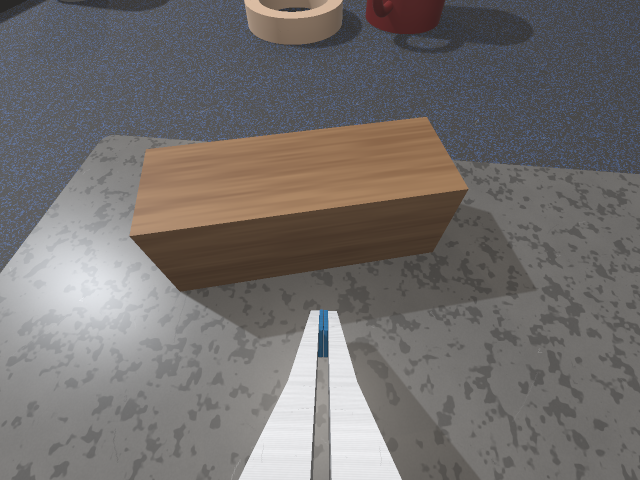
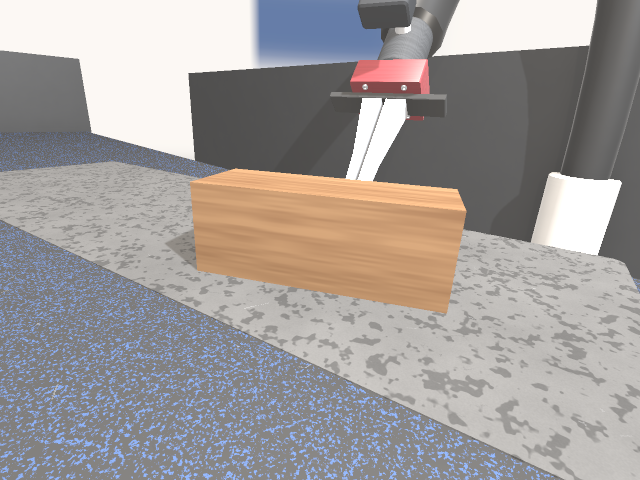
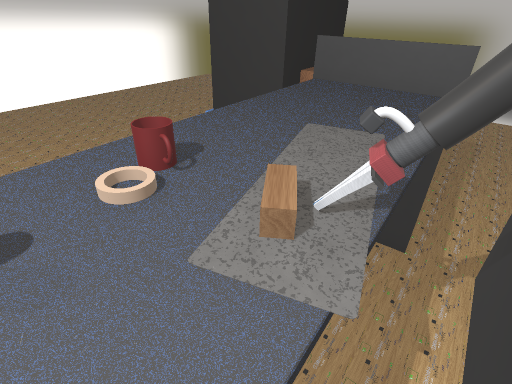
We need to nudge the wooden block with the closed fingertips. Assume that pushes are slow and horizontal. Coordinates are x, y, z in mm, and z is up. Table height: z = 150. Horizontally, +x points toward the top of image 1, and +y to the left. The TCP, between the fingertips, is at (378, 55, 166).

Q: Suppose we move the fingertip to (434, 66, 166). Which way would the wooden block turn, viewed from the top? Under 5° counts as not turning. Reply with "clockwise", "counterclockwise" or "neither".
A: neither

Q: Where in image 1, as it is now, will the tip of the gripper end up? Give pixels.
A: (303, 227)

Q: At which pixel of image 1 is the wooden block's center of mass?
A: (302, 205)
